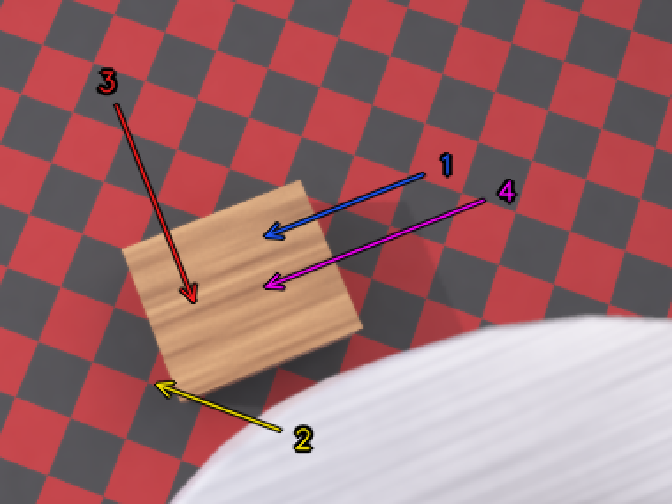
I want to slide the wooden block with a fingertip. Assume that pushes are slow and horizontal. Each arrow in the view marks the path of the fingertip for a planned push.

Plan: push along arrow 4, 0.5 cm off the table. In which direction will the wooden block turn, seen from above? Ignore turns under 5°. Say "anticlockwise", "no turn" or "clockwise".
no turn
